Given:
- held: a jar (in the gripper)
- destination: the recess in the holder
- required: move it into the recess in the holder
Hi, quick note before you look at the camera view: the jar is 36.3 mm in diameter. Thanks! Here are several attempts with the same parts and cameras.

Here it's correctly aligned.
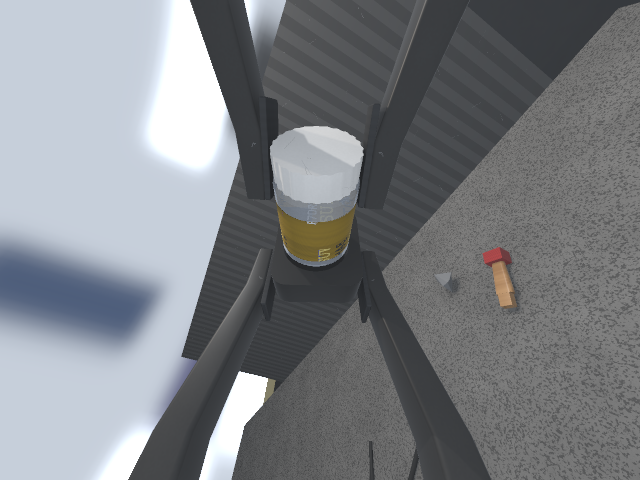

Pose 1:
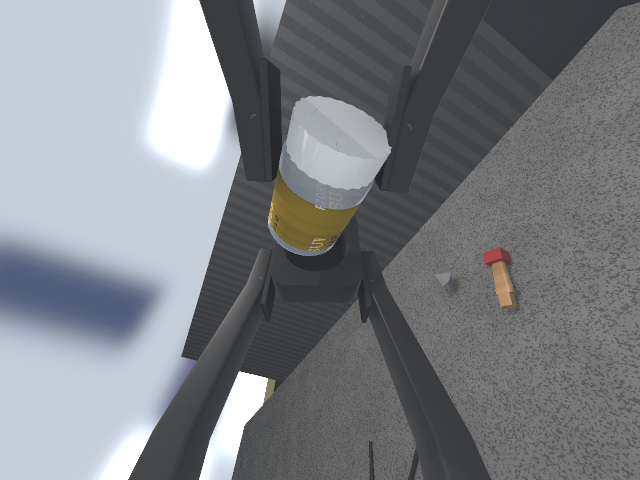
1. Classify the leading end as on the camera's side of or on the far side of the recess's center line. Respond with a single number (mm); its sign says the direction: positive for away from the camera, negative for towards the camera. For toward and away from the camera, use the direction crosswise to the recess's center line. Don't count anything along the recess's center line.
-0.8
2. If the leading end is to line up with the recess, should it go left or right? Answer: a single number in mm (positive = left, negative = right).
-6.7
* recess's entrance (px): (315, 242)

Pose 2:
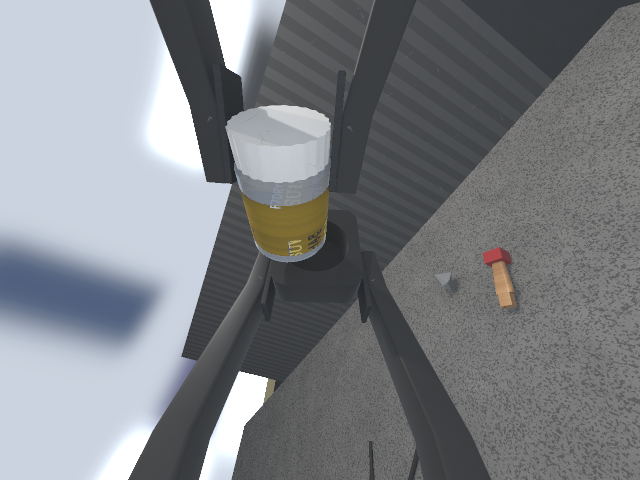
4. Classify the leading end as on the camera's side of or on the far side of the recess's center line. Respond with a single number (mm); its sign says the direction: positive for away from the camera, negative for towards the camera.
-3.3
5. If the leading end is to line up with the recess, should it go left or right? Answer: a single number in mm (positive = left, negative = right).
-13.3
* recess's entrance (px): (315, 242)
